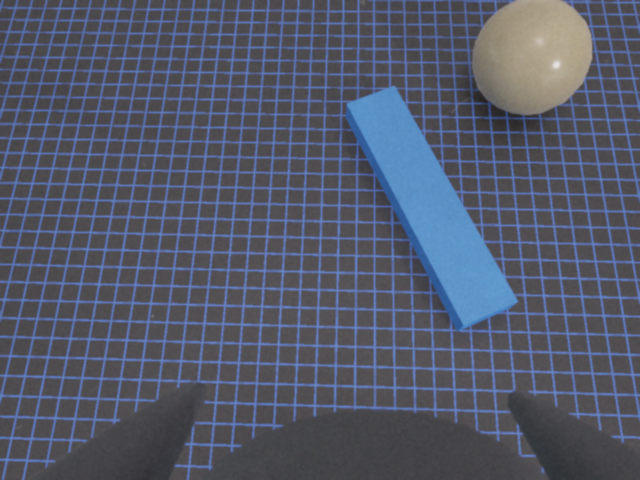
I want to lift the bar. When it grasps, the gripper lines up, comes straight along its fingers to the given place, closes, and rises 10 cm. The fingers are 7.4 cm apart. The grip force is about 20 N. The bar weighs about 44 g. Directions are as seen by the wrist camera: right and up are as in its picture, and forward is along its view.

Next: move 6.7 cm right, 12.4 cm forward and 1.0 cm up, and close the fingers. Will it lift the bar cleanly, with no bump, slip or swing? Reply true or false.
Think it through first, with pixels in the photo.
Open fingertips: (401, 299) and (559, 302)
Their height above the table: 0.9 cm
Way in: clear.
The fingers overlap it by 0.7 cm from their tips.
Width at the pads: 3.1 cm
Once gripped, the pads press on it about 10° from head-on.
Weight: about 44 g
Center of mass: (424, 201)
The pads can hold that.
Answer: true
